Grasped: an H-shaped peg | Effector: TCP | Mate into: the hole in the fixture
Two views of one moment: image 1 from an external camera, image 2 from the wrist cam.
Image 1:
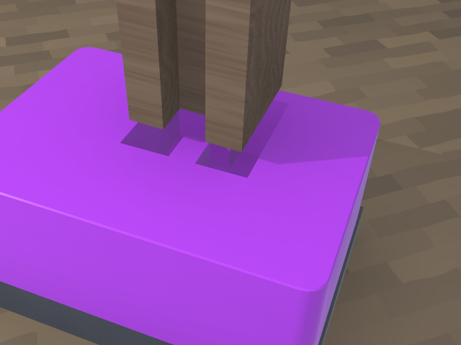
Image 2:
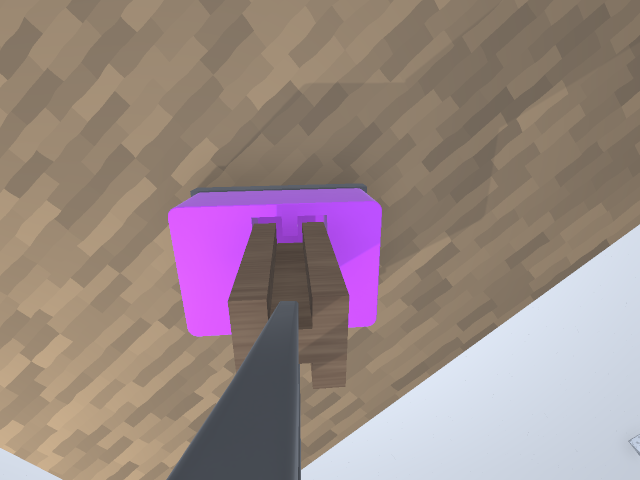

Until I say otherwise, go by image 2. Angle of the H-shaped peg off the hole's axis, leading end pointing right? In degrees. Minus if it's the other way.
-1

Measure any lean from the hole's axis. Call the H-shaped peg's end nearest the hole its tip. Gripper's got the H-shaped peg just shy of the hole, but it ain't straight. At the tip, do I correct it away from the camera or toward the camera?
Away

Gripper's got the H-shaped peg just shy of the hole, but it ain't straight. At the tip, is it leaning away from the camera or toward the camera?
Toward
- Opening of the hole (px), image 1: (208, 122)
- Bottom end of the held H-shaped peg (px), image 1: (208, 102)
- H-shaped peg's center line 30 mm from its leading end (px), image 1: (209, 24)
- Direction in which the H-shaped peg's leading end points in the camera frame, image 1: [-0.03, 0.73, 0.68]
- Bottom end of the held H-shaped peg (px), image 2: (290, 254)
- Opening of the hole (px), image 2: (291, 251)
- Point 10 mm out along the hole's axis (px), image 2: (291, 257)
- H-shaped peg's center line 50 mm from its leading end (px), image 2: (290, 298)
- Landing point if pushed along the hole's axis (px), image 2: (290, 249)
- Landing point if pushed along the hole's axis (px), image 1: (208, 120)
